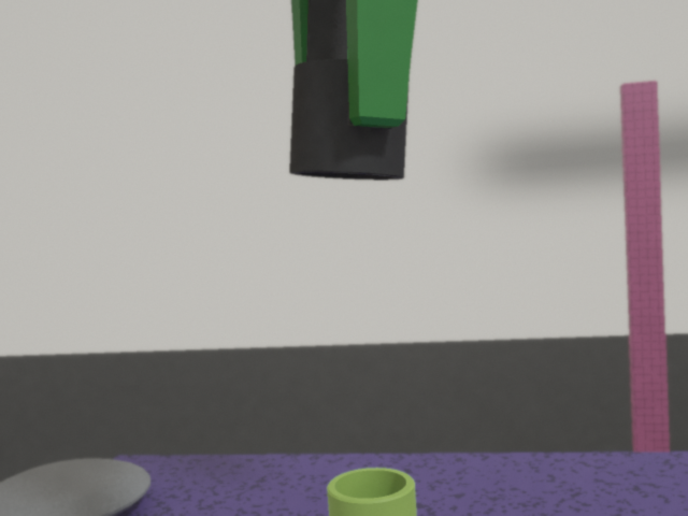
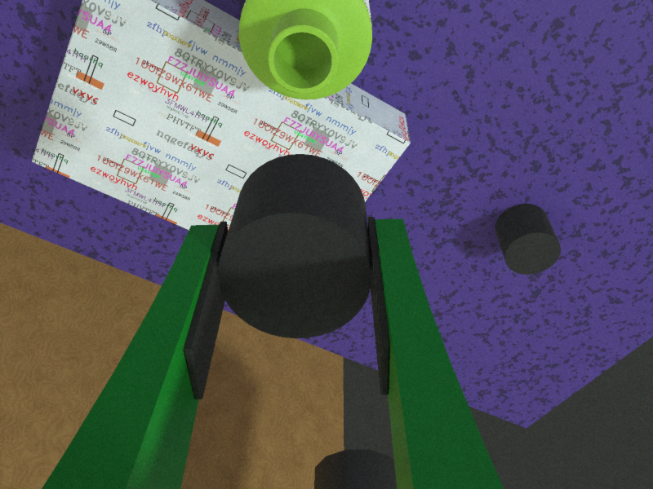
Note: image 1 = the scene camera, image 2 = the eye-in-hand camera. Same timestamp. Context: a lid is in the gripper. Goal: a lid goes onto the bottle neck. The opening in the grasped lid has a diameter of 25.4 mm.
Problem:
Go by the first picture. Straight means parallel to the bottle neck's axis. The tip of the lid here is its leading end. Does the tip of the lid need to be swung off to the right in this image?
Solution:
Yes.
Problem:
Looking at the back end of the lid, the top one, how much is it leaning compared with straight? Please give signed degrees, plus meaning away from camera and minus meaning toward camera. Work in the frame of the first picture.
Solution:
+3°
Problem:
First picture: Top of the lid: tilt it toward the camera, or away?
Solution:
Toward
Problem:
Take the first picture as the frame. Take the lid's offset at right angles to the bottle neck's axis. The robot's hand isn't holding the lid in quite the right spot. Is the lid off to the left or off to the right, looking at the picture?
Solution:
It's off to the left.
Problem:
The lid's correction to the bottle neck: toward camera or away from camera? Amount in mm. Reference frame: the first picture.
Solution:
Away from camera, 4 mm.
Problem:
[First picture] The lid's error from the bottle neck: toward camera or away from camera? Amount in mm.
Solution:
Toward camera, 4 mm.
